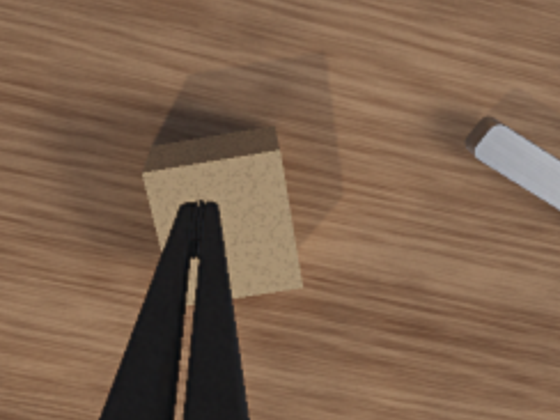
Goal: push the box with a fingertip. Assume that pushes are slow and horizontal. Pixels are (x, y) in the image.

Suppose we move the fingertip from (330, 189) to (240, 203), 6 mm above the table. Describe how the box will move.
It slides along with almost no turn.
